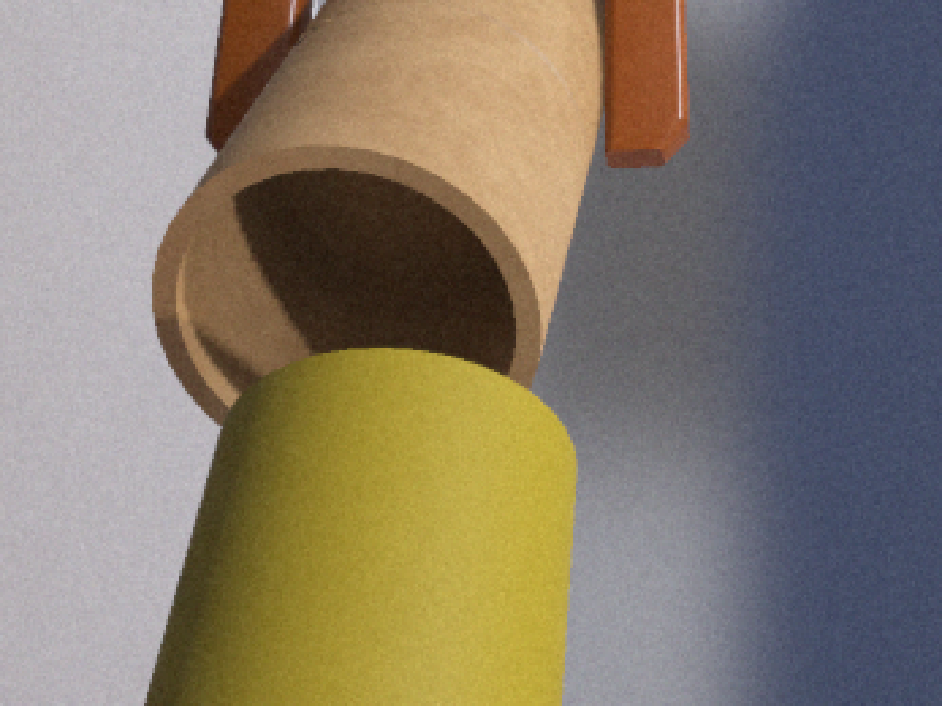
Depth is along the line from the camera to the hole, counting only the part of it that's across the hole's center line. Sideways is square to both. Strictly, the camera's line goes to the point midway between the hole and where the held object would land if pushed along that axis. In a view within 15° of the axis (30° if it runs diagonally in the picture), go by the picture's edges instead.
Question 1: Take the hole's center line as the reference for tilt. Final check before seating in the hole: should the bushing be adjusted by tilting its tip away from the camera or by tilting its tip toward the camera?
It should be adjusted by tilting its tip 13° away from the camera.
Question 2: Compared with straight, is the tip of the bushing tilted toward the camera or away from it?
The tip is tilted 13° toward the camera.
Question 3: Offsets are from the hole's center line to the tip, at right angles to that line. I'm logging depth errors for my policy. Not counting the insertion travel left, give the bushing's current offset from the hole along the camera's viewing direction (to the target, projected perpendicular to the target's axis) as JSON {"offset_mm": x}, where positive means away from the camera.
{"offset_mm": 2}
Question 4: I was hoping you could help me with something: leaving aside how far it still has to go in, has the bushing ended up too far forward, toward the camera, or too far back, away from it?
back
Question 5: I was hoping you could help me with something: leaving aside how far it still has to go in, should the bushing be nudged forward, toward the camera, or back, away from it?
forward
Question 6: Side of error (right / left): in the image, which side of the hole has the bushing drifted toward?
Right
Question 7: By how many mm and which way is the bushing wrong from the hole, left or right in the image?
5 mm right
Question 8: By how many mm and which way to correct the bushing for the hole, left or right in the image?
5 mm left
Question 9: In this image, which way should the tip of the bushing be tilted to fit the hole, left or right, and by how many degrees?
Right, 9 degrees
